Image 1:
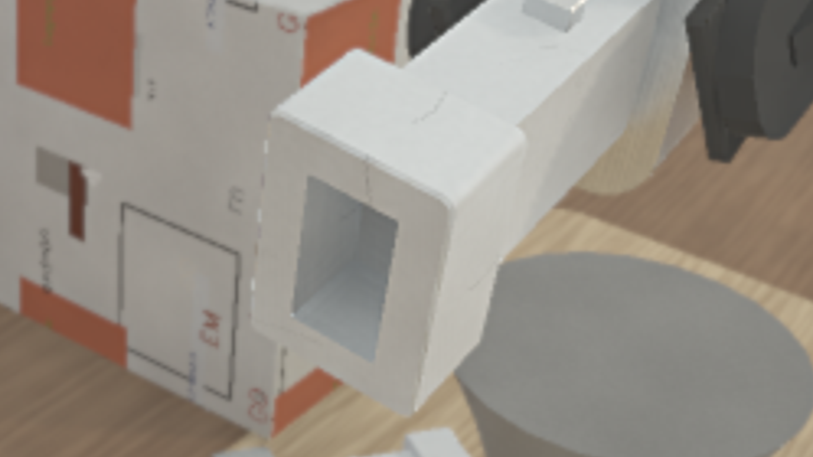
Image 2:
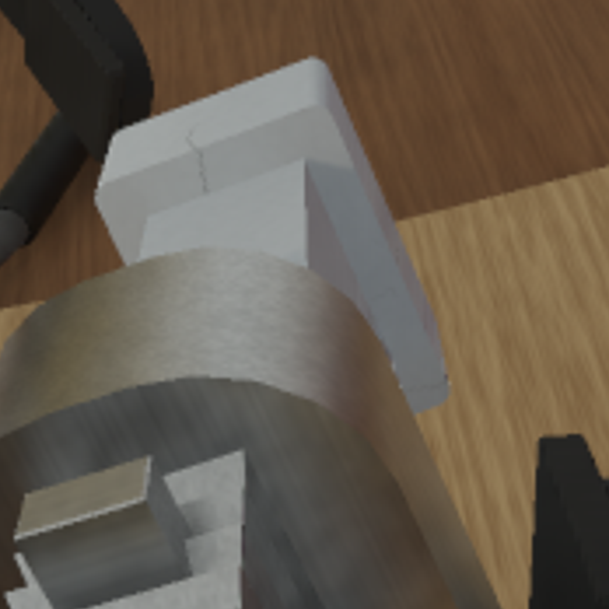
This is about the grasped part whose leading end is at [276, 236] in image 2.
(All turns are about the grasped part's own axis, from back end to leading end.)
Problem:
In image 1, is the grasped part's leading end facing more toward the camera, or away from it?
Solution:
Toward
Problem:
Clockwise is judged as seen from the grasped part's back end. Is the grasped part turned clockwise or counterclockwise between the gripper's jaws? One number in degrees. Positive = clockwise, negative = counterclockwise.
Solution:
-22
